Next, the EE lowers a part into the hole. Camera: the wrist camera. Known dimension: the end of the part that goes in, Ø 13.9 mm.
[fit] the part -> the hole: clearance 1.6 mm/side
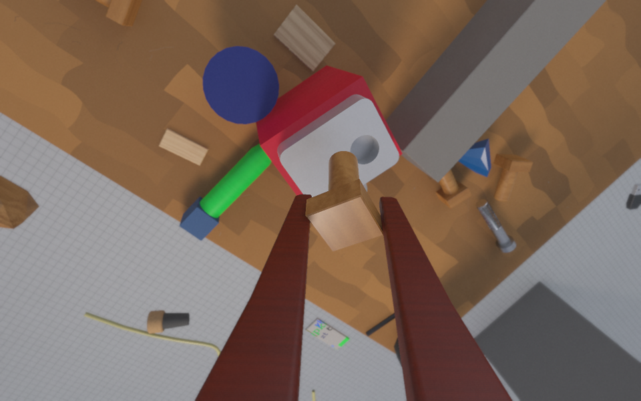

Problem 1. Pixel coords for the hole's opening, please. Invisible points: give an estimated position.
(364, 149)
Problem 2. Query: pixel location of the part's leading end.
(343, 161)
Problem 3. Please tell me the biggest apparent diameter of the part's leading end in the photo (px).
21 px
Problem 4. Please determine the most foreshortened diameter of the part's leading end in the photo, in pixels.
18 px
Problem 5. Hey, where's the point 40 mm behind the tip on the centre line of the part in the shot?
(345, 218)
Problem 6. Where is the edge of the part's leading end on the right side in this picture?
(353, 161)
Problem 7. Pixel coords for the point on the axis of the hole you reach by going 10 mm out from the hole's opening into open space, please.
(370, 155)
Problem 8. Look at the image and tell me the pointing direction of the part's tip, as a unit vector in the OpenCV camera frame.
[0.03, -0.65, 0.76]
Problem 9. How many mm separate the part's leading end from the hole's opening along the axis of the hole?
27 mm
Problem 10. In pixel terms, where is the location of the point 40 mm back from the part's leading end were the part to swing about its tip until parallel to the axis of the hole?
(370, 193)
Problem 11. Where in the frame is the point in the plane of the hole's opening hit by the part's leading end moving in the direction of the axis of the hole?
(330, 145)
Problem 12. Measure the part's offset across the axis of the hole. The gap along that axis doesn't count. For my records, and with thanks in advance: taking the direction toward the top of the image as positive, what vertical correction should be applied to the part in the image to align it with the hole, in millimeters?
-3 mm
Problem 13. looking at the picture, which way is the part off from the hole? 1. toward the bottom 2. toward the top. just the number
2
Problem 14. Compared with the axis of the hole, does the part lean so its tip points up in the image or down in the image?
up
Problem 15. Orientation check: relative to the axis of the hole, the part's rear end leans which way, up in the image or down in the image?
down
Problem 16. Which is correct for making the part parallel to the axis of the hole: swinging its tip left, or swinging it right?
left
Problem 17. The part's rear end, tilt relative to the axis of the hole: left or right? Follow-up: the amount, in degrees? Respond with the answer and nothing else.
left, 12.7 degrees
